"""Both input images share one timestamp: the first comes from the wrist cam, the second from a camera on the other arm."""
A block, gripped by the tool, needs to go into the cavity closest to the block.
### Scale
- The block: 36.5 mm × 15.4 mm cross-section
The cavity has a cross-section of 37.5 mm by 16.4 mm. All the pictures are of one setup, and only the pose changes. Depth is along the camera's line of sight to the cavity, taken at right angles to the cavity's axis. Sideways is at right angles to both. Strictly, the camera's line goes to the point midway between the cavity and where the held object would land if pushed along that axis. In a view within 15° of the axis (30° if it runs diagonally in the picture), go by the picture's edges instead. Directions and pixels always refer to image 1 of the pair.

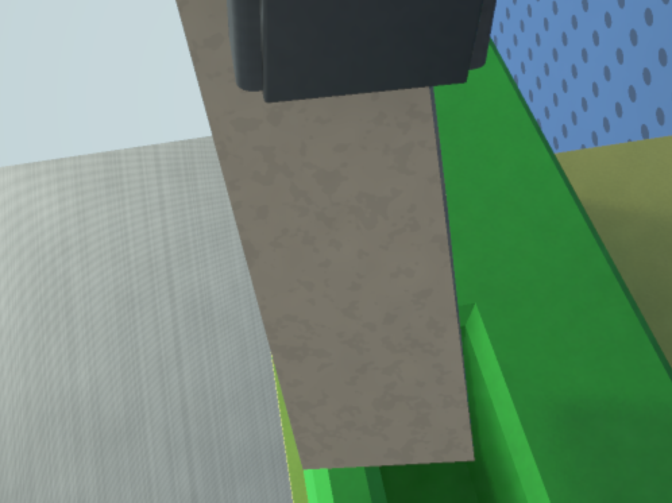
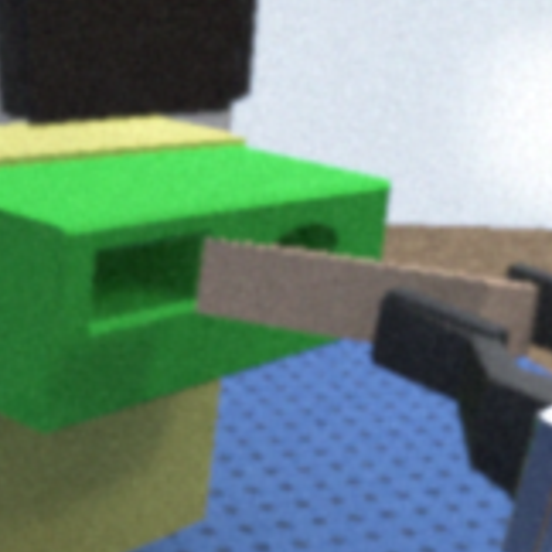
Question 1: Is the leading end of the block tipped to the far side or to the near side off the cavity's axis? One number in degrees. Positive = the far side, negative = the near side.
-6

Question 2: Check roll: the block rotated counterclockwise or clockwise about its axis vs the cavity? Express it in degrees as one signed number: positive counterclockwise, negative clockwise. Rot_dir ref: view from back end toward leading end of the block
-11

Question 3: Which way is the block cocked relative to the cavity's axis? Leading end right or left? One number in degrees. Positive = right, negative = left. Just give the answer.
7

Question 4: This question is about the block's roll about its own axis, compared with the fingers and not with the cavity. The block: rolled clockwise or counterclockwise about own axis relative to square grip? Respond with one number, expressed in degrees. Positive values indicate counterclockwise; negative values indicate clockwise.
-10
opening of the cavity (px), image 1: (443, 446)
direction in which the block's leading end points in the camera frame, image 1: [0.17, 0.84, 0.52]
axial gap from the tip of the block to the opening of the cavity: 25.8 mm

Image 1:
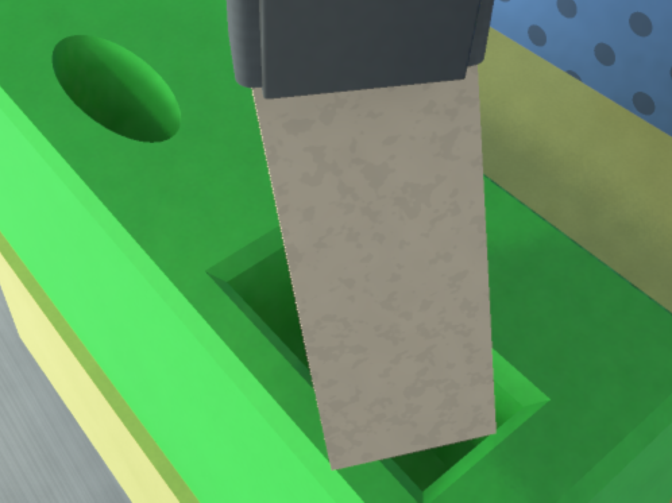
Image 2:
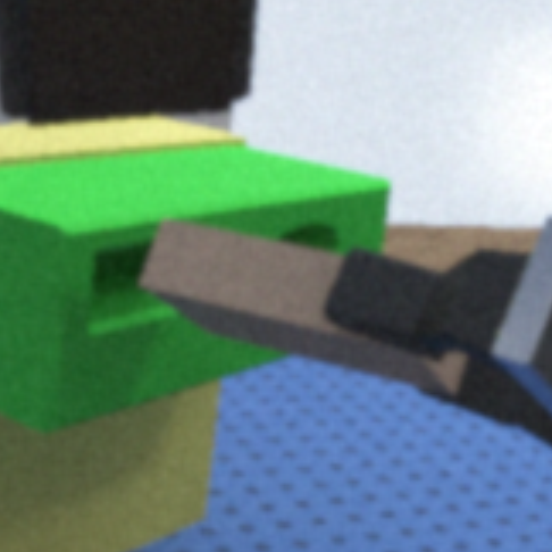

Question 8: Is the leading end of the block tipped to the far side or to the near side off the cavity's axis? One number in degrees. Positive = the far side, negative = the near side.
-7

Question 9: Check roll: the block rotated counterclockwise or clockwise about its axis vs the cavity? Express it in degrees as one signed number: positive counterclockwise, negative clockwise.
-29

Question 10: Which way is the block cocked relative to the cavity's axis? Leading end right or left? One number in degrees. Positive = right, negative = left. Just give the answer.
7

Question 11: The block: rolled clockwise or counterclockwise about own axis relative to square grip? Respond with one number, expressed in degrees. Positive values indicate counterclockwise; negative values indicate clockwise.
2
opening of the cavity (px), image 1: (365, 330)
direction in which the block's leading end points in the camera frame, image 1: [0.14, 0.83, 0.54]
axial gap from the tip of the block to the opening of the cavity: 14.9 mm

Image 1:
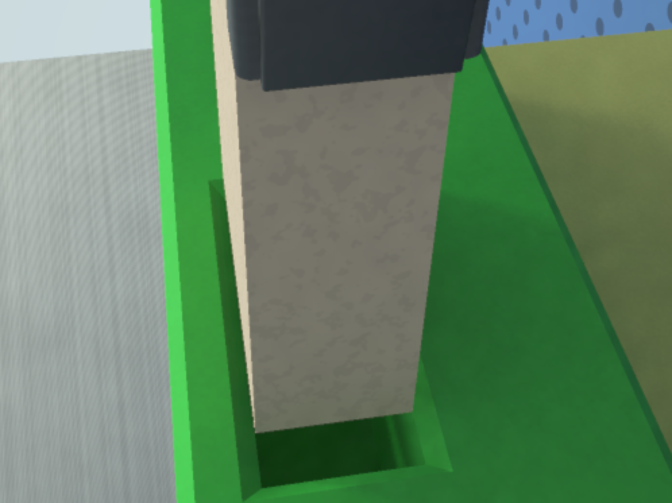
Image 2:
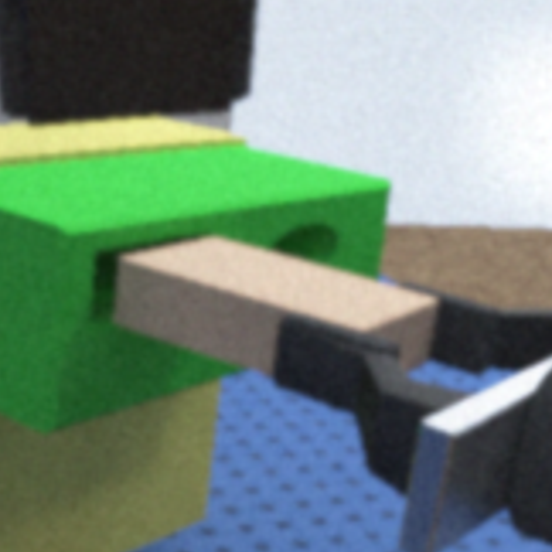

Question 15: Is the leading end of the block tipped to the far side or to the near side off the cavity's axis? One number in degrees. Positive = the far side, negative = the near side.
-4

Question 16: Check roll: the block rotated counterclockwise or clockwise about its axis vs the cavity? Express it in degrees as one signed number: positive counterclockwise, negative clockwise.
0

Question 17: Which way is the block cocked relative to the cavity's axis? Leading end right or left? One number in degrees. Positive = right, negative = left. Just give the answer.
0

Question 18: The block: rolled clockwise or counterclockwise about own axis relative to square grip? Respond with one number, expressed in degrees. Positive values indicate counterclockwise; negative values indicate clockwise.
0
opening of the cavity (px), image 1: (314, 306)
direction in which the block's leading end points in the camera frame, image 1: [0.00, 0.78, 0.63]
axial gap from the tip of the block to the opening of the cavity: 1.4 mm

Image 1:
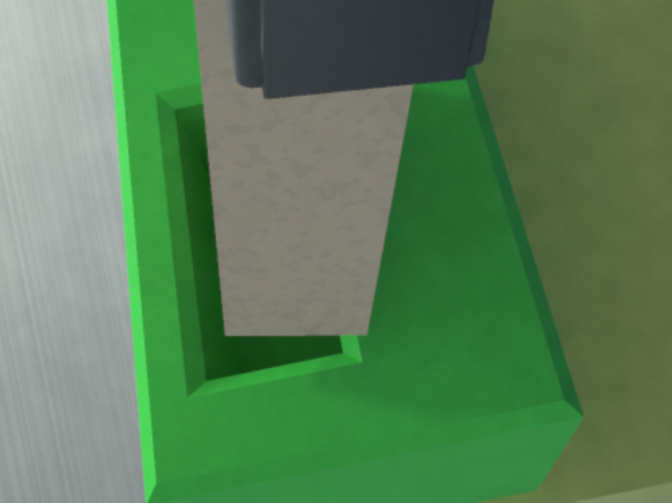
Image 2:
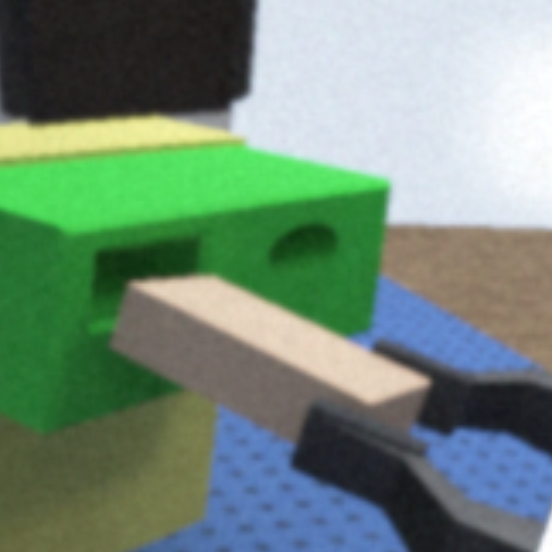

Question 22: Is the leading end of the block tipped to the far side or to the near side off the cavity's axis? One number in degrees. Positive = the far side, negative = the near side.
-5

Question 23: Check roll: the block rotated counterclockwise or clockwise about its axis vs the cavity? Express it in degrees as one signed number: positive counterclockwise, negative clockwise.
-8

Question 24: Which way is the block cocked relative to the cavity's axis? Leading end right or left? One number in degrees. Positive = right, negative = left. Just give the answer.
-11

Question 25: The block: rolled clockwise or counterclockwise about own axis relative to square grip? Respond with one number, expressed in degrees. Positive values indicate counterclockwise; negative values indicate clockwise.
-7
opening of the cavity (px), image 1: (249, 215)
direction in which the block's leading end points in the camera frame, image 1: [-0.02, 0.62, 0.79]
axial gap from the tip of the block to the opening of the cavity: 3.8 mm

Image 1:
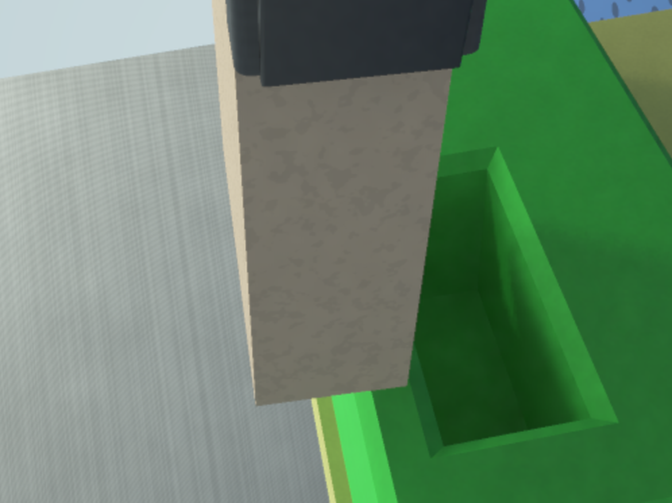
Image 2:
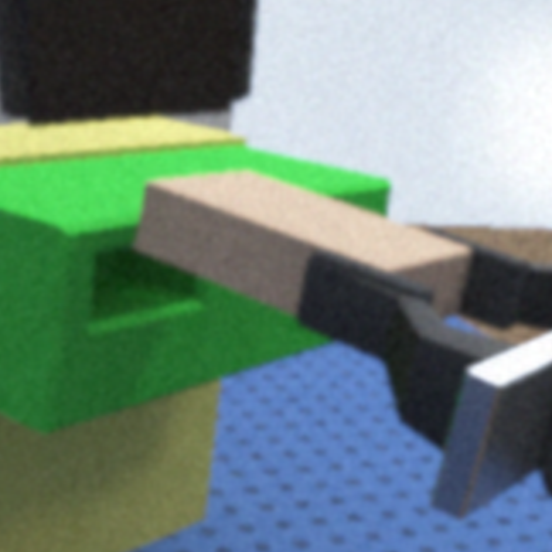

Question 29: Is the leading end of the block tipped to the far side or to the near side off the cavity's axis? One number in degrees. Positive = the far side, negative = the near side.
-1

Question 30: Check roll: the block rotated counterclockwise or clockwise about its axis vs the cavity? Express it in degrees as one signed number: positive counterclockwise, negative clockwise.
0

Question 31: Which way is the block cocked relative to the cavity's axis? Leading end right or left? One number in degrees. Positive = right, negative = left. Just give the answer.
-5

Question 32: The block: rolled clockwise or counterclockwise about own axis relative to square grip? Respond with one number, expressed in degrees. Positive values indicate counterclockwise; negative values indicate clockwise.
0
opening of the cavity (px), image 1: (468, 281)
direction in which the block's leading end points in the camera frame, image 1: [0.00, 0.74, 0.68]
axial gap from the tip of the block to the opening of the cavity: 8.3 mm
